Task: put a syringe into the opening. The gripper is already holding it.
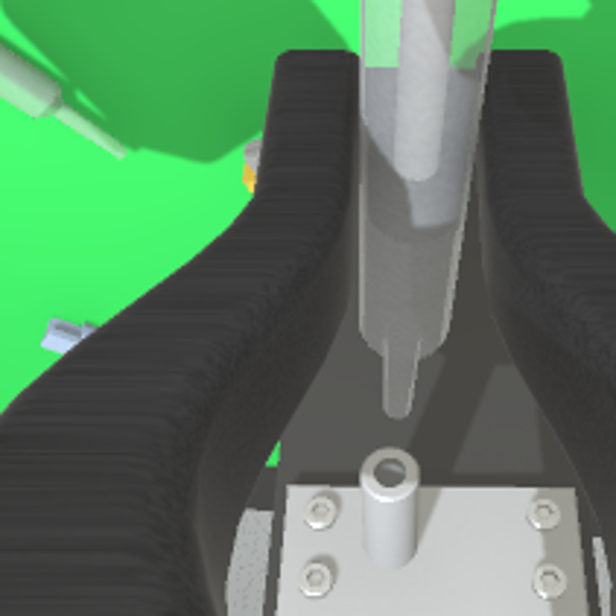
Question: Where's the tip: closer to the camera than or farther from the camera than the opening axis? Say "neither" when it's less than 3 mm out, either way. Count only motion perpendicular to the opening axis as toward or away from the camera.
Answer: Closer
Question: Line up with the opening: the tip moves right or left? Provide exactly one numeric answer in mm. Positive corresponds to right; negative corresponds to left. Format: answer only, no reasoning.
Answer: -1.0
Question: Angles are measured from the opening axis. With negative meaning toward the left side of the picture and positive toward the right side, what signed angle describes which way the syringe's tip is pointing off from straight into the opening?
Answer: -2°
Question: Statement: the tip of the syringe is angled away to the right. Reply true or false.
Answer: false
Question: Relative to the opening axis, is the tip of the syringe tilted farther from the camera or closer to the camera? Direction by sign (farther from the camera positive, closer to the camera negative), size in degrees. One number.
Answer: 8
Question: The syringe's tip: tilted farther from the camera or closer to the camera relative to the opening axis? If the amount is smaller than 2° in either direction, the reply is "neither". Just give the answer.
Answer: Farther
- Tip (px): [397, 406]
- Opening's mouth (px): [389, 472]
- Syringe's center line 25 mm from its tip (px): [405, 305]
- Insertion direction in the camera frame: [-0.01, 0.71, 0.70]
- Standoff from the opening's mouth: 22.7 mm
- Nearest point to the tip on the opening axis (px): [388, 379]
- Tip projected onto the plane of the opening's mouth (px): [397, 497]
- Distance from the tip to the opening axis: 3.9 mm
